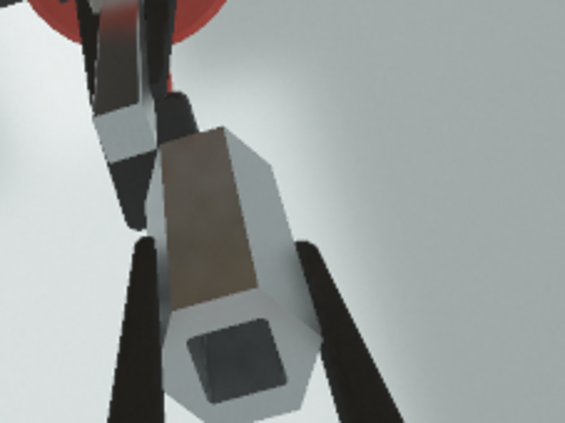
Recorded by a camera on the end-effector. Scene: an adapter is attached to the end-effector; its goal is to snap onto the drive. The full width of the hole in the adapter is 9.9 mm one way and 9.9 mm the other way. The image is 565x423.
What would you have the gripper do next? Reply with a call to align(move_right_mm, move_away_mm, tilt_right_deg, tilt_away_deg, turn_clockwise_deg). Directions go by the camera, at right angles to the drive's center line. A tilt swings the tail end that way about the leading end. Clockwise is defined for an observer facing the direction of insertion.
align(-13.2, 0.7, 0, 0, -1)
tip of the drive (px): (124, 133)
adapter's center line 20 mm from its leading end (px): (218, 249)
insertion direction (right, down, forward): [0.01, -0.34, 0.94]
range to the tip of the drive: 18.6 cm
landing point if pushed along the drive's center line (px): (198, 124)
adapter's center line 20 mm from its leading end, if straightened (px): (218, 249)
